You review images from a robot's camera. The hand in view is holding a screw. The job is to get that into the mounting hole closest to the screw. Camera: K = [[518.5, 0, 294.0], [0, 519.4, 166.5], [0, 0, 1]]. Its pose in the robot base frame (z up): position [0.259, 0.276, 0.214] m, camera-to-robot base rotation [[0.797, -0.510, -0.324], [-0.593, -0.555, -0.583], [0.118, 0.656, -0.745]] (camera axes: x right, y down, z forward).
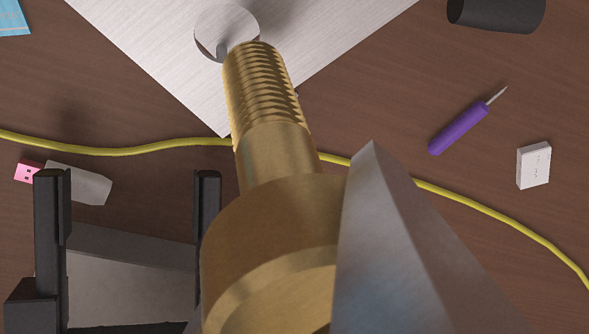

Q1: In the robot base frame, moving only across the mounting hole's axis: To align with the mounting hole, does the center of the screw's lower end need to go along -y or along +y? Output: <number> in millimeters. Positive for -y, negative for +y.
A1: -8.1

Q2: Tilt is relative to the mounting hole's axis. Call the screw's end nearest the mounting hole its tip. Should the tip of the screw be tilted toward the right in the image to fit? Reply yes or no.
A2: yes

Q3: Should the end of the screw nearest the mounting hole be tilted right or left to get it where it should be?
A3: right

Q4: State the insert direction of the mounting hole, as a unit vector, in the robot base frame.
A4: [0.00, 0.00, -1.00]

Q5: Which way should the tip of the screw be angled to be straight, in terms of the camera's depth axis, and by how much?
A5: Toward the camera, 5°

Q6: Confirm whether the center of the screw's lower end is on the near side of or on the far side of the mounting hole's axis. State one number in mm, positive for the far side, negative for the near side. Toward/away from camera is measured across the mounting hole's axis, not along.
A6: 4.7

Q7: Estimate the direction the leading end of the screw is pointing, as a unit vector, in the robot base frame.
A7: [-0.09, -0.03, -1.00]
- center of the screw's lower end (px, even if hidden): (253, 68)
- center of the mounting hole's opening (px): (227, 34)
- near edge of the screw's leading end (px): (251, 41)
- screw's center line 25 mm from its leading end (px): (263, 109)
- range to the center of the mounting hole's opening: 17.5 cm
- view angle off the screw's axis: 26°
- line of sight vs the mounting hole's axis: 27°
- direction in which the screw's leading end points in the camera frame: [-0.18, -0.59, 0.79]
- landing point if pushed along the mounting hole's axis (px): (250, 46)
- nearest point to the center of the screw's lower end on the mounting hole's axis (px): (228, 56)
